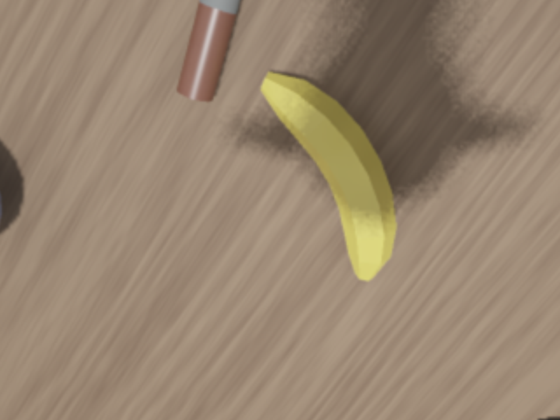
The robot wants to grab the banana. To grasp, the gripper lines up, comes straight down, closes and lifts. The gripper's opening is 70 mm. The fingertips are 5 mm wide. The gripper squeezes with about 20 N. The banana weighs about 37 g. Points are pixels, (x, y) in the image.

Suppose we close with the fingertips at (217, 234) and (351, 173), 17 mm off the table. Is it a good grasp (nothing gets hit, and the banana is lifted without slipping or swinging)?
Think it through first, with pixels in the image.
Way in: a finger hits the banana at (353, 180).
Answer: No.
